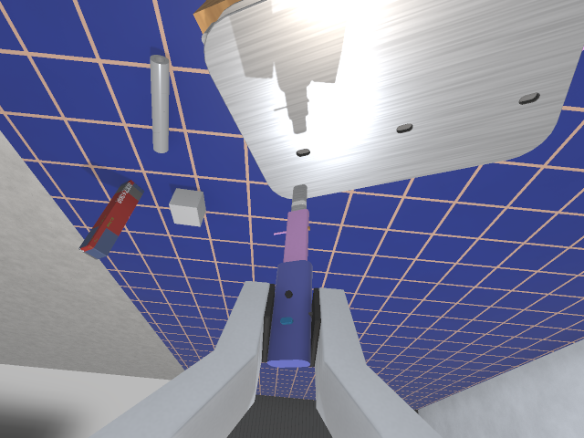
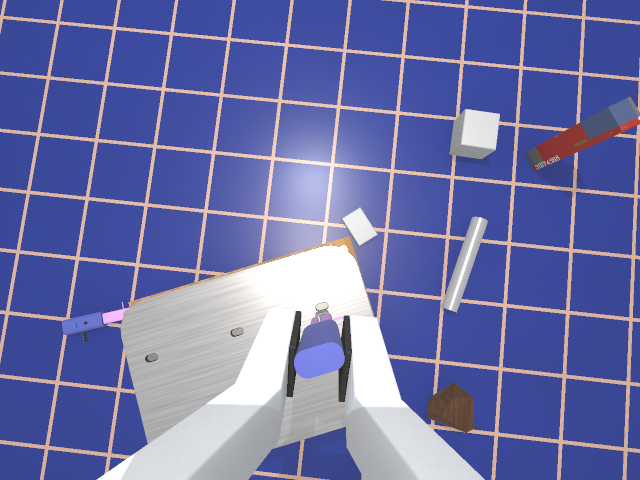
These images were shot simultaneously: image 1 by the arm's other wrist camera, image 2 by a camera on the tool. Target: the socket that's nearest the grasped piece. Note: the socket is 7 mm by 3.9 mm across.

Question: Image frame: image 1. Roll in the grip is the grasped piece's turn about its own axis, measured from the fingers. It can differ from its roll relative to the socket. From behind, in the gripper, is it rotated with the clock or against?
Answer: against
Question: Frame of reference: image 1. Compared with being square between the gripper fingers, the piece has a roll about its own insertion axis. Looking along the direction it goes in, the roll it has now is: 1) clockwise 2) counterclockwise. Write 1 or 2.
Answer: 2
